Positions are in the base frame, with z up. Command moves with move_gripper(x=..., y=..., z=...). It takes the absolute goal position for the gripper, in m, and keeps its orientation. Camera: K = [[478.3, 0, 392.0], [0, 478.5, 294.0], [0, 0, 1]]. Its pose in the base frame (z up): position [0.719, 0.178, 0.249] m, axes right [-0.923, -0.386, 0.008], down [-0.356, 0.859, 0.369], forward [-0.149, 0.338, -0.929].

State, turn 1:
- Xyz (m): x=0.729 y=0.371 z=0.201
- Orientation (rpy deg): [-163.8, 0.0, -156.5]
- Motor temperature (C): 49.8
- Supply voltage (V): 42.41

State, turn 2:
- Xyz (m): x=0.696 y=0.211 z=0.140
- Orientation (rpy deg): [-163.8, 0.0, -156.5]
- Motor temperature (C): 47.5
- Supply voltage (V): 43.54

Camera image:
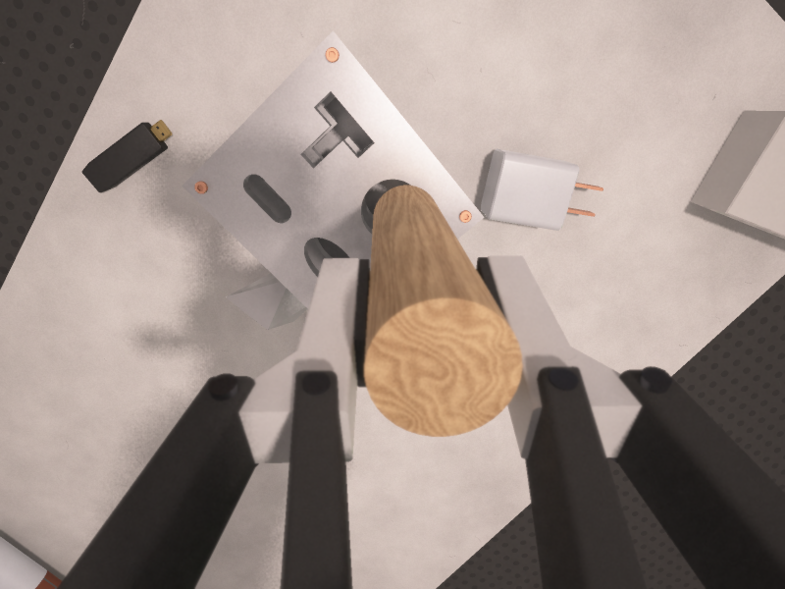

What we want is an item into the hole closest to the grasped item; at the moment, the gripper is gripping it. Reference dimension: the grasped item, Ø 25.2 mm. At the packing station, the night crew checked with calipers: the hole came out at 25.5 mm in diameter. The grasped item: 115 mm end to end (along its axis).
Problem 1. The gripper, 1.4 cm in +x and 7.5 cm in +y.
move_gripper(x=0.710, y=0.286, z=0.140)
